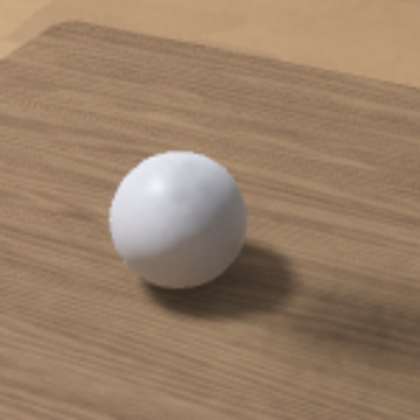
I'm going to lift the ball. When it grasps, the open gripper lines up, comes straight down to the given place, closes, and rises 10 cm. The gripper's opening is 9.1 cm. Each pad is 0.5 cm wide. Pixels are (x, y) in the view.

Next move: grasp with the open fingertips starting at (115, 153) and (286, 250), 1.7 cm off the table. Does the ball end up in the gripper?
No.
